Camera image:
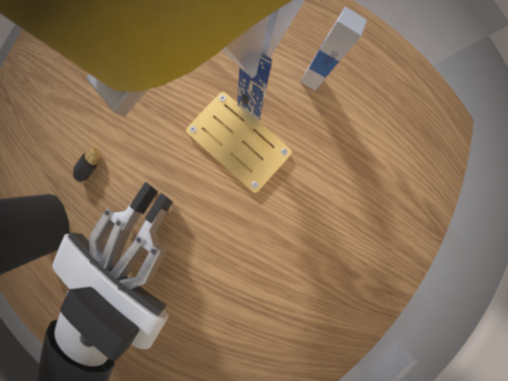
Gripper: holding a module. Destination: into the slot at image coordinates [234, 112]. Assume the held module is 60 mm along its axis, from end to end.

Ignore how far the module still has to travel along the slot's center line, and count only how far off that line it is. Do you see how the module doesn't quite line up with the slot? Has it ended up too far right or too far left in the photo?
It's ended up too far right.

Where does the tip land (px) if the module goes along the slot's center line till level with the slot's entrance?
(248, 116)

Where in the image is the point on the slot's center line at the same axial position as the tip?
(233, 108)

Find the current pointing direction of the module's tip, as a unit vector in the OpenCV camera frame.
[-0.11, 0.31, 0.94]

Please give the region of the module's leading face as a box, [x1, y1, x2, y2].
[237, 104, 259, 121]

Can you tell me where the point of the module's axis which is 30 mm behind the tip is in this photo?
(251, 86)

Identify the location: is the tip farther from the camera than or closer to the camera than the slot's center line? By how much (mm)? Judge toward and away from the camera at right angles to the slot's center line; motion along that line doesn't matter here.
closer, 4.1 mm

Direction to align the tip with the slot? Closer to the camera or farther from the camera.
farther

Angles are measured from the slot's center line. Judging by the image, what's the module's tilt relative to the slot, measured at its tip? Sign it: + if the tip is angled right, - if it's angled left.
-4.9°

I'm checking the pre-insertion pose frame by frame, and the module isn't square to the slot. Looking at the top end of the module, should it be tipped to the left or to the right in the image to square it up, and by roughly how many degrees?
To the left, about 4.9°

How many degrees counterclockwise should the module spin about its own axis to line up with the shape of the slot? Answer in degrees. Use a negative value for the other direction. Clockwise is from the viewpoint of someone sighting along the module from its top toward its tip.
0.0

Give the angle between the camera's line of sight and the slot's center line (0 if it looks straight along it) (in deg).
18.3°

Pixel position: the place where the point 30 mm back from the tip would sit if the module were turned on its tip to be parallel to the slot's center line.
(248, 99)

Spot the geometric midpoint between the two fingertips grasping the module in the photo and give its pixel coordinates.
(256, 69)

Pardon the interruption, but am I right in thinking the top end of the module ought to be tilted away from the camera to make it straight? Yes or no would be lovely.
No

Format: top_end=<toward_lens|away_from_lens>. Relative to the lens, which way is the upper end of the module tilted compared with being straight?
top_end=away_from_lens

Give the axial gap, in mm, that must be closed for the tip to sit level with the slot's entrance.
Hard to tell at this size: probably 1 to 19 mm. A closer look would settle it.

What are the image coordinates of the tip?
(248, 112)
